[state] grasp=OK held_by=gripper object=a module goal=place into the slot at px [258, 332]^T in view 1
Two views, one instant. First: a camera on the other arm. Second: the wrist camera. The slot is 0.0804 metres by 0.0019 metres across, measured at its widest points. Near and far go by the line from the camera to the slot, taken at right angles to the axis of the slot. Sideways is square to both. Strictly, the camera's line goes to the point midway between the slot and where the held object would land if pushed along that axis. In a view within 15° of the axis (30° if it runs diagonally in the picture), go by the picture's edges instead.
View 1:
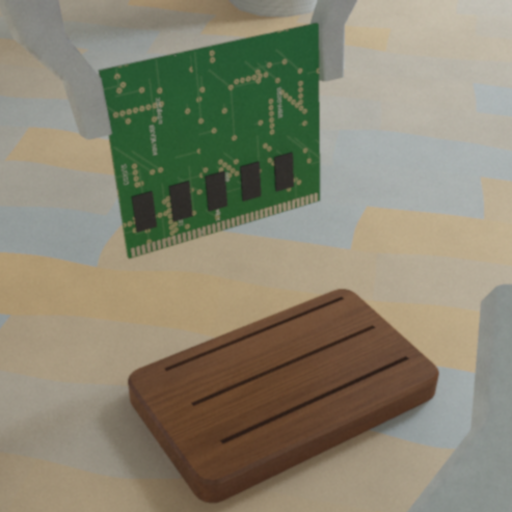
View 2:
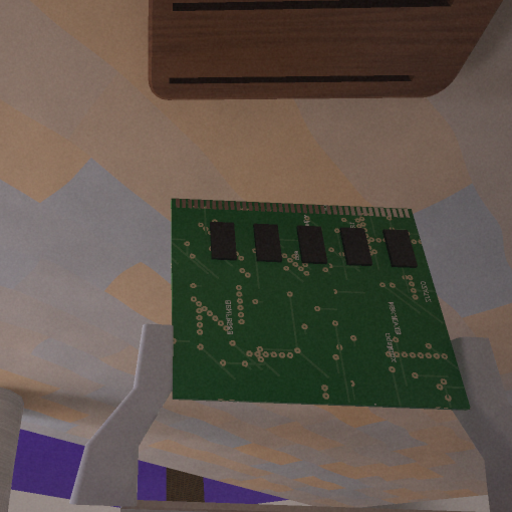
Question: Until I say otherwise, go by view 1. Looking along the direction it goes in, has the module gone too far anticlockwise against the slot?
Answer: No

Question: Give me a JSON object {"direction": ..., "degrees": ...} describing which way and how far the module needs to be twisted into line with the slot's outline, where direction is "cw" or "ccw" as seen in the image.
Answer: {"direction": "ccw", "degrees": 3}

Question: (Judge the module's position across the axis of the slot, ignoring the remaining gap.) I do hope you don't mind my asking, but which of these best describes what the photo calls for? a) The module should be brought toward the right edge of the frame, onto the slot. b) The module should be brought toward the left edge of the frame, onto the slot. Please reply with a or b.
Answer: a

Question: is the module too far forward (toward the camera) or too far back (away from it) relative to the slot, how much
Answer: too far back, 17.6 mm

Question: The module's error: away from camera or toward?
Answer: Away from the camera.

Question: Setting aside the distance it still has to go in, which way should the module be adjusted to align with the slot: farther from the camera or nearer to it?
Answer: Nearer

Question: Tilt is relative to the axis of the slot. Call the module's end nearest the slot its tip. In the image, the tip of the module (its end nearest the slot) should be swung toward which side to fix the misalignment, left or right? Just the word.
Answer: left

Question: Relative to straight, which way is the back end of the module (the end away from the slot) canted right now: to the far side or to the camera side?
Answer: Far side

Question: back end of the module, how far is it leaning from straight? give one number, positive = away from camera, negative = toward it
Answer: +6°
